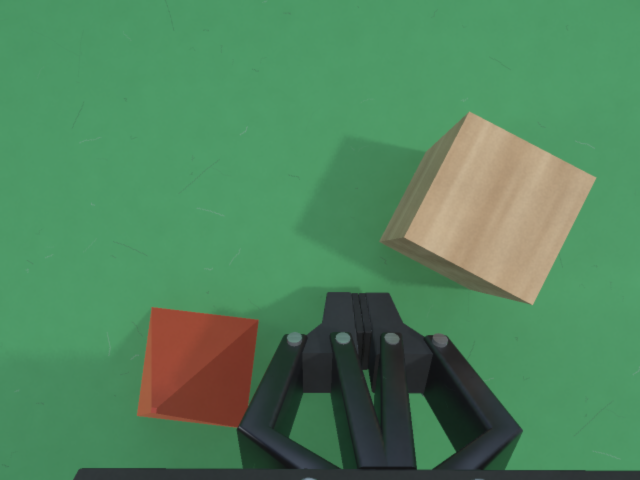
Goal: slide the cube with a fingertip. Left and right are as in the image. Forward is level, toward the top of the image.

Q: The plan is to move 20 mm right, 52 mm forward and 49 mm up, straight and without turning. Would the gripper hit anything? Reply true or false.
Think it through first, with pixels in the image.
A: Path of the gripper's tip: [356, 311] to [454, 143]
Height above the table: 8 mm to 57 mm
After 24 mm, a finger hits the cube at [416, 250].
Answer: true
